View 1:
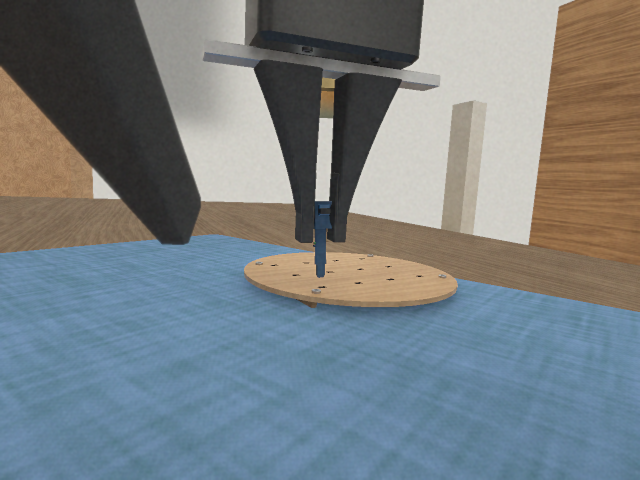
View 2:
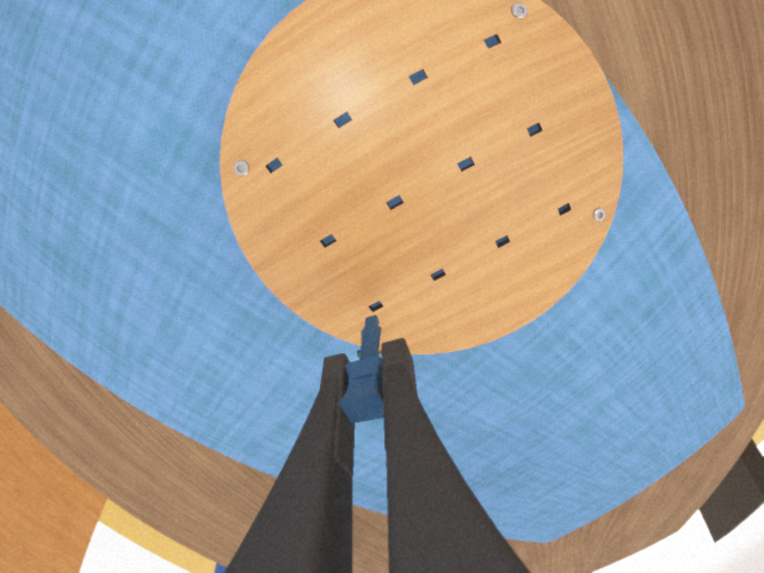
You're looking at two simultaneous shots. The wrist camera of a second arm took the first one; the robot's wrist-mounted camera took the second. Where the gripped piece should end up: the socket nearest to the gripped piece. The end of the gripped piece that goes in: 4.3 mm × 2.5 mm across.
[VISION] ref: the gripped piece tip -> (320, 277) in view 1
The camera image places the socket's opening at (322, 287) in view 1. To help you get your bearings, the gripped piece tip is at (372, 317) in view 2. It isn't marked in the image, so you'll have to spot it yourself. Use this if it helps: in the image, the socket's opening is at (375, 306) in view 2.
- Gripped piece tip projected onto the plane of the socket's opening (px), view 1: (319, 287)
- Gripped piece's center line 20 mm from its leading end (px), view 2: (369, 355)

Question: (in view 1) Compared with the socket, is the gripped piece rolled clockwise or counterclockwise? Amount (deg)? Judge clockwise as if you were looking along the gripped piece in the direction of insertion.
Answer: Unclear from this view: probably between 22 deg clockwise and 7 deg counterclockwise. I'd look again from closer, or from another side.

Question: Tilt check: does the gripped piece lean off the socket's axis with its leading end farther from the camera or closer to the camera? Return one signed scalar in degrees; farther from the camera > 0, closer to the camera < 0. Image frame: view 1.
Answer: -1

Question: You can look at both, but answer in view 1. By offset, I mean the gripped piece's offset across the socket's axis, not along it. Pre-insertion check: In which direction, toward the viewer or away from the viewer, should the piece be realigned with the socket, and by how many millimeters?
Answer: Away from the viewer, 1 mm

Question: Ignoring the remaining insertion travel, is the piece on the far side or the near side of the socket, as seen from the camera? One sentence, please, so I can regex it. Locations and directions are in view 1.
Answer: It is on the near side.
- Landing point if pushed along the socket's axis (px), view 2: (372, 308)
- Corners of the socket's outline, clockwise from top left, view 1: (316, 286), (324, 286), (327, 287), (319, 288)
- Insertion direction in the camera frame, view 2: [-0.02, -0.52, 0.86]

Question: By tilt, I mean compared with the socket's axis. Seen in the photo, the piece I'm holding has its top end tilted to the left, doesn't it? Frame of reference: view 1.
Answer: Yes

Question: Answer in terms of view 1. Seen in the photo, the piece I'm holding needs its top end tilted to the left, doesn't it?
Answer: No

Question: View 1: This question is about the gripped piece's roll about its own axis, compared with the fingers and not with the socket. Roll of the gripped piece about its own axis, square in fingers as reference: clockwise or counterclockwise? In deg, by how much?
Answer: Can't tell exactly from this view: somewhere between 19 deg clockwise and 9 deg counterclockwise. A closer look or another angle would help.
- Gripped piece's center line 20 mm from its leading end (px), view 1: (320, 241)
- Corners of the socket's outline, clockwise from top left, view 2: (367, 306), (379, 300), (384, 306), (372, 312)

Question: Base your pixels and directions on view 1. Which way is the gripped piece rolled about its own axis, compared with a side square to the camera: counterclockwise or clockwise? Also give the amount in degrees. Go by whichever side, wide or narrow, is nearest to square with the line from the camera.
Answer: Can't tell exactly from this view: somewhere between 2 deg counterclockwise and 62 deg counterclockwise. I'd look again from closer, or from another side.
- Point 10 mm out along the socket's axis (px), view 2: (376, 323)
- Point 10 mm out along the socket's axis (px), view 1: (323, 269)

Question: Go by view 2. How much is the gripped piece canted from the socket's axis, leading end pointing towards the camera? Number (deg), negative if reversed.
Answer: -1
